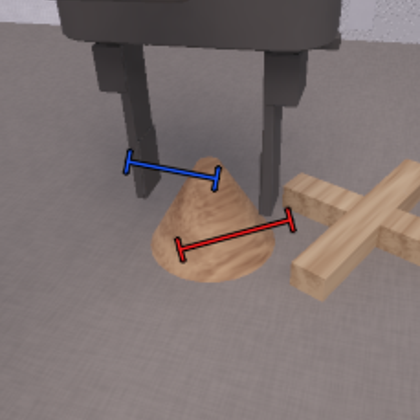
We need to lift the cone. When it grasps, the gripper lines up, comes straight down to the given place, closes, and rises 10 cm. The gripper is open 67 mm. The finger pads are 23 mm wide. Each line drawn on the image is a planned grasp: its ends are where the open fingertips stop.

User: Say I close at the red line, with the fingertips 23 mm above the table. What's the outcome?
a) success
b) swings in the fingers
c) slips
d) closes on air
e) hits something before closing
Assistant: c
